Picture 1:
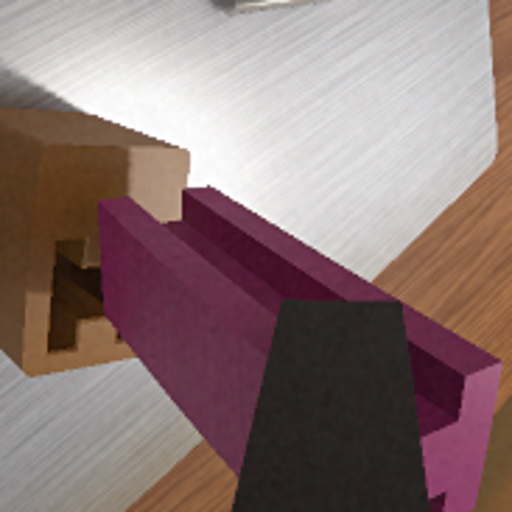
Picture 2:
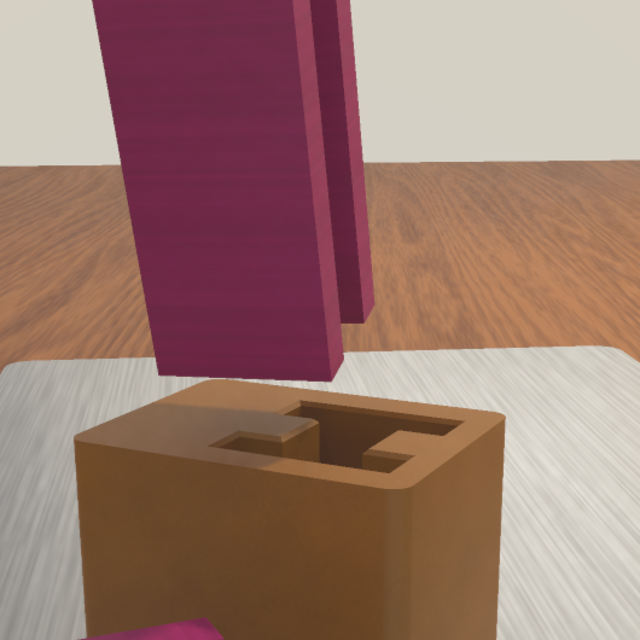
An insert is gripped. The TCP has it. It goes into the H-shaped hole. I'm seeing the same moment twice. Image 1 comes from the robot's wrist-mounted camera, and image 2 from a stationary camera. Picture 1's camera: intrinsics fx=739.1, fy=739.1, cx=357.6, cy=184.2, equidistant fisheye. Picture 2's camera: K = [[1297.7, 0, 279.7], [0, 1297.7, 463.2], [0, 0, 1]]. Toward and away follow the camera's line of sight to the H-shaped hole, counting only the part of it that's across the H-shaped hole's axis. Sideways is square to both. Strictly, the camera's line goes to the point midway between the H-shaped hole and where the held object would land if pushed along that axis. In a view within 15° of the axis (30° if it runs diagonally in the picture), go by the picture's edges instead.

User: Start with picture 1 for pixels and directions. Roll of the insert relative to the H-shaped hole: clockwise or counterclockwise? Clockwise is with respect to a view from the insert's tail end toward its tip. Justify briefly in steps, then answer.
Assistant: Across its tip, its midline runs from [100, 259] to [210, 240]
Matched to the H-shaped hole, that would run from [100, 248] to [209, 250]
So it's rolled about 11° counterclockwise
Final answer: Counterclockwise
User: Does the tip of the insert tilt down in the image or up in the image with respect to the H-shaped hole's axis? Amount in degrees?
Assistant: Up, 8°
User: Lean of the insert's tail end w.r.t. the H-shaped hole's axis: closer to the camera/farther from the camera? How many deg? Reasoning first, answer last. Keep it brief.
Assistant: If it were straight, the insert would be seen about 42° from end-on
It's seen about 31° from end-on
Its tail end leans 42 - 31 = 11° closer to the camera, so its tip points farther from the camera
Final answer: Closer, 11°
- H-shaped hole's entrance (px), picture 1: [102, 293]
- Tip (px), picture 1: [157, 249]
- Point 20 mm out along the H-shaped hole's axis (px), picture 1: [137, 317]
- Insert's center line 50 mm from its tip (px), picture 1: [233, 318]
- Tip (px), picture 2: [270, 339]
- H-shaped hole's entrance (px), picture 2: [339, 433]
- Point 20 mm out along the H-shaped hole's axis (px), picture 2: [340, 336]
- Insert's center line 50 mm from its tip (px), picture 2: [240, 103]
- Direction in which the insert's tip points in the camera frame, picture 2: [0.11, 0.86, 0.50]
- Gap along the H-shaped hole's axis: 16.3 mm
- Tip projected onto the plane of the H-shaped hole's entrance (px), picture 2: [271, 413]
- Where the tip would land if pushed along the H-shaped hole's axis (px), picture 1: [127, 233]
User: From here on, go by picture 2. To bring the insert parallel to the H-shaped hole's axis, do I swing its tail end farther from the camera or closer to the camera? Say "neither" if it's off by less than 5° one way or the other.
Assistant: Farther
